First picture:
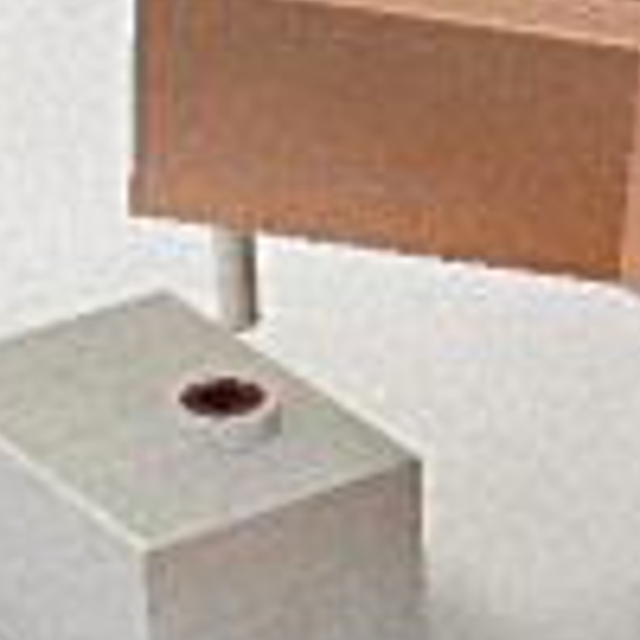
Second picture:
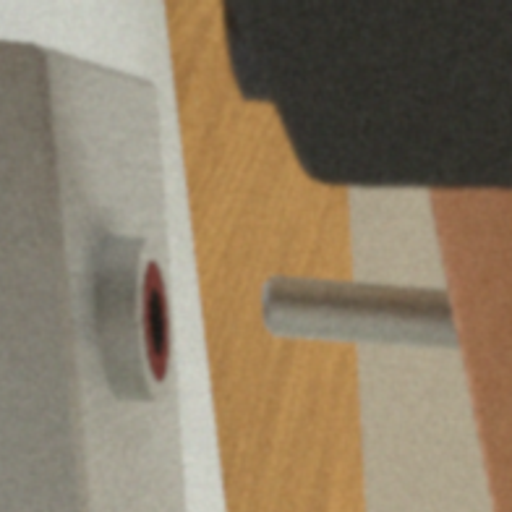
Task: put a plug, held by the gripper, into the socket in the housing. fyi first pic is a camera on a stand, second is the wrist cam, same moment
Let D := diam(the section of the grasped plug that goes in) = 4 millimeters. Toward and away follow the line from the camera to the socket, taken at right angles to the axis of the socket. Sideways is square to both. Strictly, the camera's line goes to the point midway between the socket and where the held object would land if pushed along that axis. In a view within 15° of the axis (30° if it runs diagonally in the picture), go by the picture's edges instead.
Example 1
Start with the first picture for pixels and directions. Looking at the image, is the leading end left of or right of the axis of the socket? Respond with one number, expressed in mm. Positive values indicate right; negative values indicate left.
2.0
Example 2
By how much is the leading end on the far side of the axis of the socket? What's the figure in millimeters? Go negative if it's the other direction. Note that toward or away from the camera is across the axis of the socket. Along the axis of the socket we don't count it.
-0.8
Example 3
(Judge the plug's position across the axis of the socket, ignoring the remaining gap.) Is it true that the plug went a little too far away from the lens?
No
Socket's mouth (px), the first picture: (223, 398)
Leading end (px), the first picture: (240, 325)
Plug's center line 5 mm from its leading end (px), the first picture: (236, 275)
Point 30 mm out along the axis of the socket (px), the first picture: (202, 95)
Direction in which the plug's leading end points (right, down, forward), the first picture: [0.01, 0.78, 0.63]
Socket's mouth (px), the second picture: (156, 322)
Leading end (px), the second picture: (264, 305)
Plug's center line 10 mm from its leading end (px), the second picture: (409, 316)
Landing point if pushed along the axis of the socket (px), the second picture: (149, 296)
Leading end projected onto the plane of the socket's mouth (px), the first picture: (244, 401)
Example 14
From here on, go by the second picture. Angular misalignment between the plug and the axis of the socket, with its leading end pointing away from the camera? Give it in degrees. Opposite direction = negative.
-1
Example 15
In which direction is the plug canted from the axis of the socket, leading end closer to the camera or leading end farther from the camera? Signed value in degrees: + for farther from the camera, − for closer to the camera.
-1
